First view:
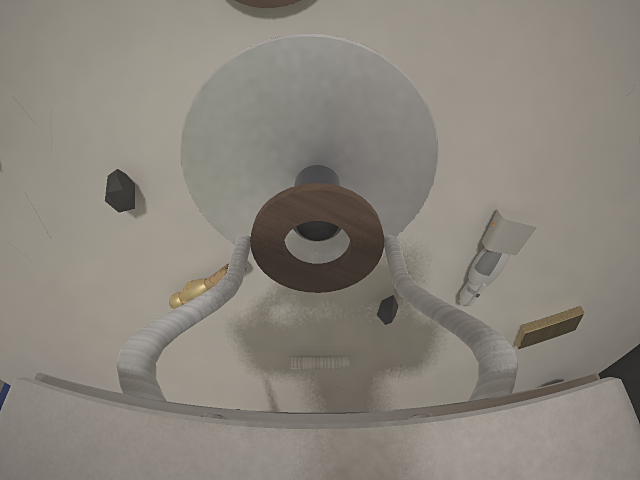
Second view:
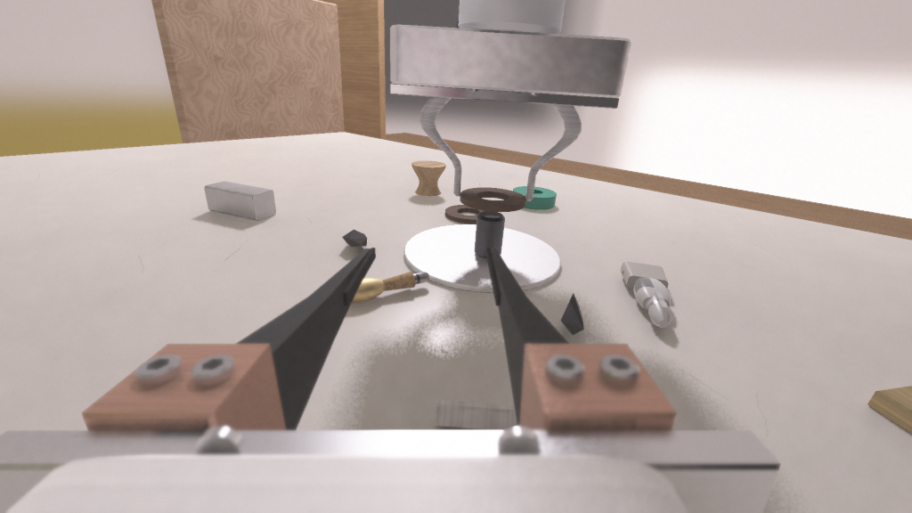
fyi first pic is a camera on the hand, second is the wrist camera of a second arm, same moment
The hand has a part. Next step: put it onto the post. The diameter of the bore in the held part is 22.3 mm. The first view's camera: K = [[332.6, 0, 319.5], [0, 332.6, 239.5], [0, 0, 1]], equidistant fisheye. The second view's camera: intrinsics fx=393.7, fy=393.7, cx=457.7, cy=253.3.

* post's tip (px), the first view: x=317, y=224
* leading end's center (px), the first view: x=317, y=239
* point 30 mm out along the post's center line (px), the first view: x=317, y=286
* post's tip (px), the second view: x=491, y=214
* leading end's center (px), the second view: x=492, y=202
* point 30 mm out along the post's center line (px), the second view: x=495, y=170
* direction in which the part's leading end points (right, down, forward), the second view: [-0.06, 0.91, 0.40]
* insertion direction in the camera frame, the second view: [-0.06, 0.91, 0.40]
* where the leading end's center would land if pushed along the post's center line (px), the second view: x=491, y=214
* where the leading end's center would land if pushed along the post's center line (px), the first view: x=317, y=224
